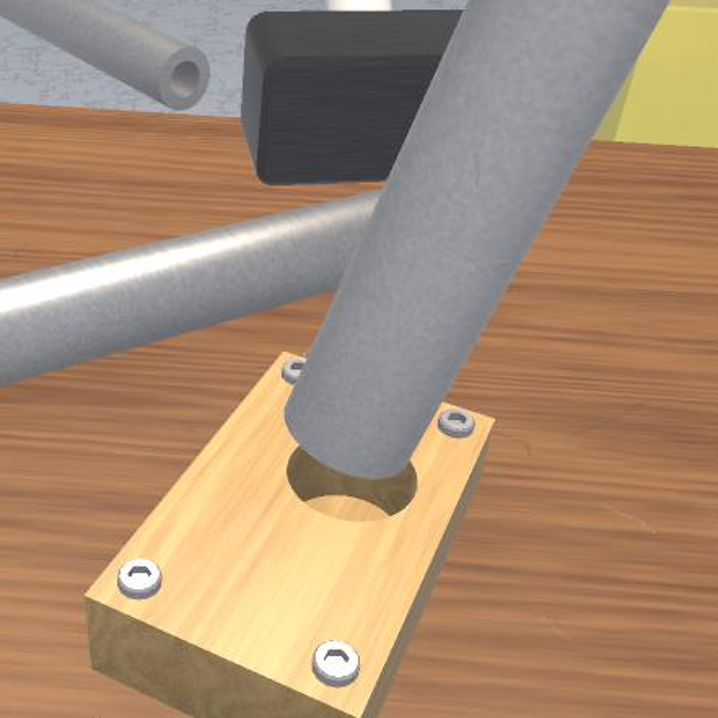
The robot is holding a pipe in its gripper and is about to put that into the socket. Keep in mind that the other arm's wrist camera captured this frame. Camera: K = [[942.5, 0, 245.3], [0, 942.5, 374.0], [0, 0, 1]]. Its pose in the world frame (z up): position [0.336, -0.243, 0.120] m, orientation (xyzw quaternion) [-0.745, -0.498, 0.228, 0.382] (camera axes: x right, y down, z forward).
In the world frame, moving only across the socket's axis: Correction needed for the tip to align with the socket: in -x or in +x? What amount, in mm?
0.5 mm +x
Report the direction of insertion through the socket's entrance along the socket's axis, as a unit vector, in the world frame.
[0.00, 0.00, -1.00]
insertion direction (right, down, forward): [-0.04, 0.80, 0.60]
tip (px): (346, 432)
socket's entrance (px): (352, 474)
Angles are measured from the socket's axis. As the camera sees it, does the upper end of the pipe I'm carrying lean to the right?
Yes
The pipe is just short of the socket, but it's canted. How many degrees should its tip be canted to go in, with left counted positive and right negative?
-16°
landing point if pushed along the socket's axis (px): (341, 474)
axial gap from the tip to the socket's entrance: 9.0 mm
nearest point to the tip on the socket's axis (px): (358, 431)
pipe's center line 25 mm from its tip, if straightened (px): (365, 294)
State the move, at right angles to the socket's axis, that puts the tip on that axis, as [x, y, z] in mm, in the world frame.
[0.5, 1.7, 0.0]
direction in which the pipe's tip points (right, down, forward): [-0.32, 0.78, 0.54]
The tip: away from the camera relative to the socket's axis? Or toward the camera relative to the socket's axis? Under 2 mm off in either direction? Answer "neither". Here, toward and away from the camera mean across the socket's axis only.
neither
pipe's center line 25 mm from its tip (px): (414, 298)
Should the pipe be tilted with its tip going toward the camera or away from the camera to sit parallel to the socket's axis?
away
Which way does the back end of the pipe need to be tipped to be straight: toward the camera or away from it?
The back end needs to be tipped toward the camera.
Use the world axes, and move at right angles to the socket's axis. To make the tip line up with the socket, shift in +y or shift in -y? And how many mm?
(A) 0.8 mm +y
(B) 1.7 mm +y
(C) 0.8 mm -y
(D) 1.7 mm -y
B
